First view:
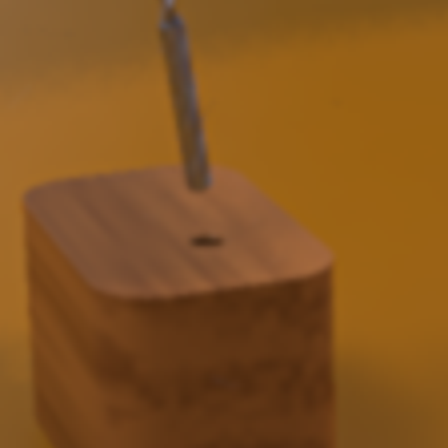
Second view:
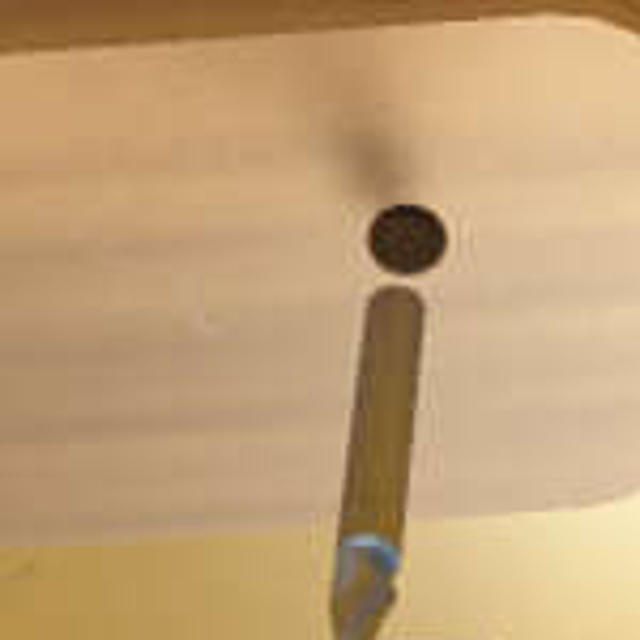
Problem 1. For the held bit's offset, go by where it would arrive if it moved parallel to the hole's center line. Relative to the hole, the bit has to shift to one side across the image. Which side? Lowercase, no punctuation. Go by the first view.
right

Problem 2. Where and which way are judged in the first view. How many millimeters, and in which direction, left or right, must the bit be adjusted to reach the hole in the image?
0.7 mm, right

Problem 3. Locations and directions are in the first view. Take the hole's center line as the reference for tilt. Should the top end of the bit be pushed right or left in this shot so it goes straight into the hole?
Right.
